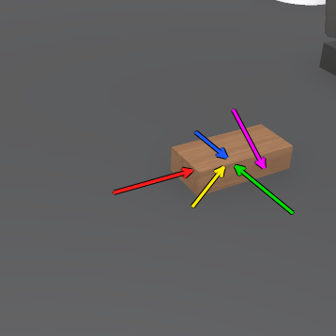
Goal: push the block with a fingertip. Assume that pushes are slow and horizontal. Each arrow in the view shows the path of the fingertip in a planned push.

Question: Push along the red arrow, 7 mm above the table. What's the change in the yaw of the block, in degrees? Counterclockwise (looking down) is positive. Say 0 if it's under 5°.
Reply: 0
